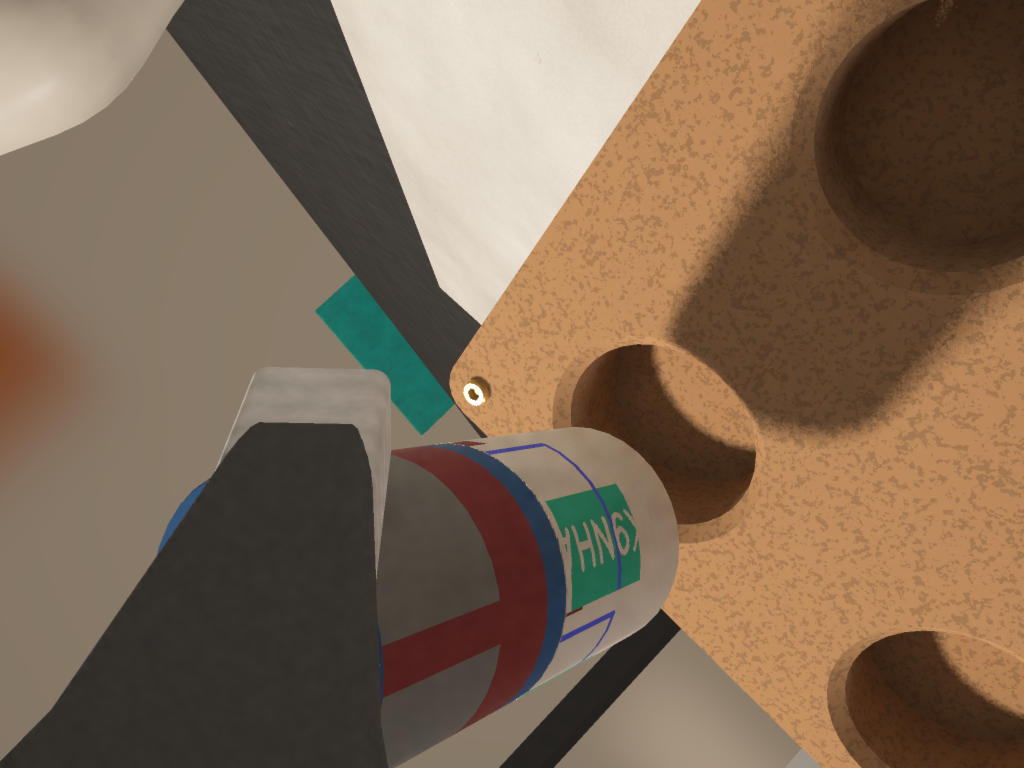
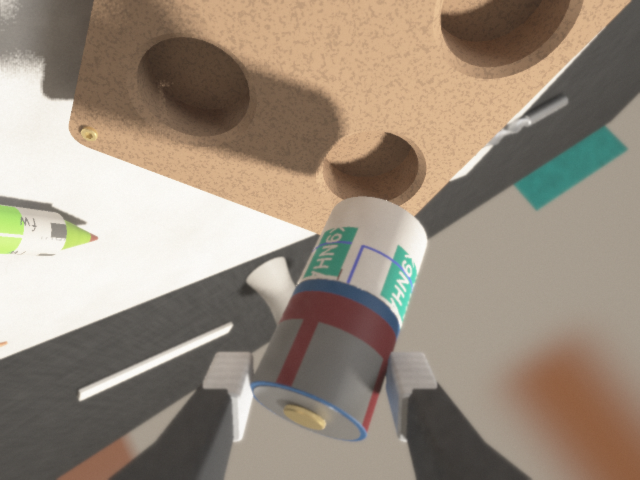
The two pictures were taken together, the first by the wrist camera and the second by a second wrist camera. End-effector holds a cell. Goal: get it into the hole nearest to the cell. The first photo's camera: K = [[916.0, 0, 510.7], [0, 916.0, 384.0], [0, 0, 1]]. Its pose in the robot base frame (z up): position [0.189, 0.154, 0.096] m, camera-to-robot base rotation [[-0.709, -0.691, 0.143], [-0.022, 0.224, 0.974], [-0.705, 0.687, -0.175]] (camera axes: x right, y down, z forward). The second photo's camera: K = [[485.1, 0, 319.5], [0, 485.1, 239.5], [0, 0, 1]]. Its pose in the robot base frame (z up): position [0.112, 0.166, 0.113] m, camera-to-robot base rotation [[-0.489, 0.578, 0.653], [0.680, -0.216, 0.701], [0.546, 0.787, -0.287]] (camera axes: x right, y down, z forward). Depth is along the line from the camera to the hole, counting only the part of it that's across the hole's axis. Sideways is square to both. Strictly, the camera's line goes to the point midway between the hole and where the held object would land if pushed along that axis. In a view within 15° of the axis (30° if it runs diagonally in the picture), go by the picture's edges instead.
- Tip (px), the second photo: (377, 230)
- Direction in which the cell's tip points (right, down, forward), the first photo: [0.56, -0.03, 0.83]
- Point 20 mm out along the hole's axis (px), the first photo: (584, 515)
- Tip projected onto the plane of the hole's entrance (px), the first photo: (661, 447)
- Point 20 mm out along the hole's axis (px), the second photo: (375, 224)
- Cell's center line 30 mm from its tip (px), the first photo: (420, 586)
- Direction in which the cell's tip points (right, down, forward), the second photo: [0.36, -0.76, 0.54]
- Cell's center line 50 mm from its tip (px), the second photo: (305, 414)
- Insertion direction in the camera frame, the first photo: [0.54, -0.40, 0.75]

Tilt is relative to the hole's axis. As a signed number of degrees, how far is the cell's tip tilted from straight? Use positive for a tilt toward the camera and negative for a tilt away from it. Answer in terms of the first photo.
-16°

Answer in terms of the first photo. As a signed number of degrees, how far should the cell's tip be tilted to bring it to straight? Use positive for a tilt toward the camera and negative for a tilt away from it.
+16°
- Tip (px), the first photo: (580, 534)

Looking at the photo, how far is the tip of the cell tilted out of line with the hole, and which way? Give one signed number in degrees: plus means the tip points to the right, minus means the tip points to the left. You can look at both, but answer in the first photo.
15°

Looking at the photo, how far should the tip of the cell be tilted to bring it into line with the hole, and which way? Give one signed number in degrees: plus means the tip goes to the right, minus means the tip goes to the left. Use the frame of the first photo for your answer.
-15°
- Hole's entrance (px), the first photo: (652, 443)
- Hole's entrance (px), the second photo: (370, 175)
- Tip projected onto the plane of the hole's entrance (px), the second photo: (371, 171)

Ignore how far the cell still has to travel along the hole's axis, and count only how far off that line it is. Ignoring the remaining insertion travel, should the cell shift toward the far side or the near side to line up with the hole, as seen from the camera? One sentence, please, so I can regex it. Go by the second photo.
It should shift toward the far side.

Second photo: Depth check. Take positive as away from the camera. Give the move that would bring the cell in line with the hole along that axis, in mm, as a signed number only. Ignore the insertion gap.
+1
